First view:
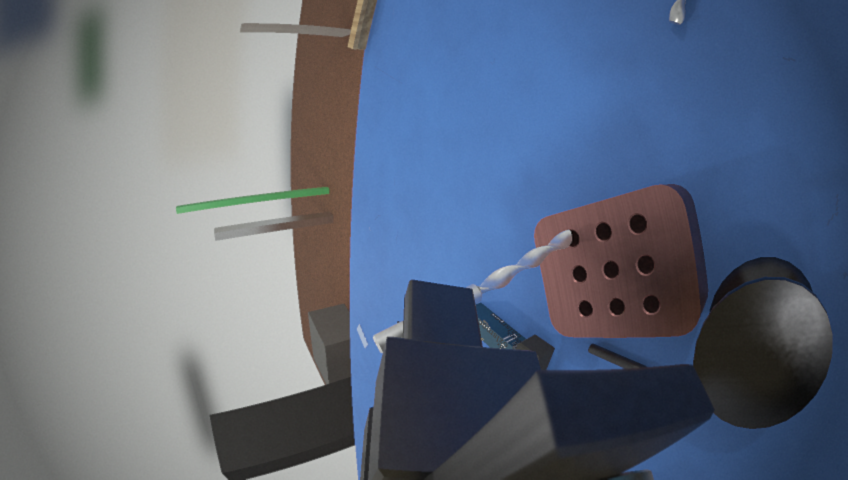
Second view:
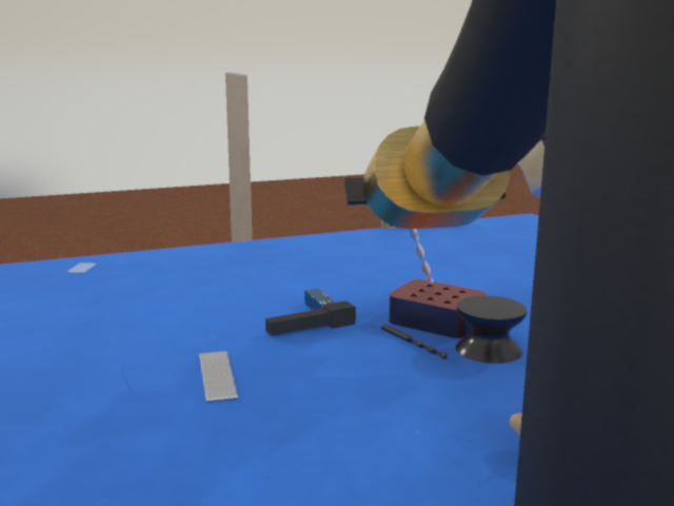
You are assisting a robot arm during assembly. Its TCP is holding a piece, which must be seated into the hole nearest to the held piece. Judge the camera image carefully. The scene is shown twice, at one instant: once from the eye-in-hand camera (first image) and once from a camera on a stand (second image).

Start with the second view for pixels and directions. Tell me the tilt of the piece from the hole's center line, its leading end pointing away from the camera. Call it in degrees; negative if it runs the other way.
5

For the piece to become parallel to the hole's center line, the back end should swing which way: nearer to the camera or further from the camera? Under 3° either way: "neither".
further

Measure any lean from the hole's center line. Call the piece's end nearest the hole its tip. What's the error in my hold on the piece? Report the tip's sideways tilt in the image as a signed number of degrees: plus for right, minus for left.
20°

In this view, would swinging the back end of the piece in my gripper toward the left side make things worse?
Yes

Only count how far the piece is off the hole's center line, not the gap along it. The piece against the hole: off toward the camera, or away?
away

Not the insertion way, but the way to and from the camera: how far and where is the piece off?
0.7 mm too far from the camera
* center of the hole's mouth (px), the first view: (571, 238)
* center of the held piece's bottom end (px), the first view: (569, 236)
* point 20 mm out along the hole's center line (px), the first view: (541, 247)
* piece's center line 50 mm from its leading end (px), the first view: (457, 302)
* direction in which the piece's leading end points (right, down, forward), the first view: [0.87, -0.40, 0.29]
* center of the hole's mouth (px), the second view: (429, 285)
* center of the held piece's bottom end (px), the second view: (430, 282)
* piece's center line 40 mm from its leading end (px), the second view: (414, 236)
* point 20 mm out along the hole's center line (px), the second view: (430, 260)
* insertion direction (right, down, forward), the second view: [0.00, 0.96, 0.28]
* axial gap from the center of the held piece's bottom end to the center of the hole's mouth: 2.0 mm
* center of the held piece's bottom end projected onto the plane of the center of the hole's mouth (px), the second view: (430, 285)
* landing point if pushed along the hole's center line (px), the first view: (571, 236)

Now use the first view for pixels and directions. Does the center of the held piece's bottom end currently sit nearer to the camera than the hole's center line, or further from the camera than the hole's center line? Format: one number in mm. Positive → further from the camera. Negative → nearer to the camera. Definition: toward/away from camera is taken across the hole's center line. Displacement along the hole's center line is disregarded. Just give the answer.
-0.5
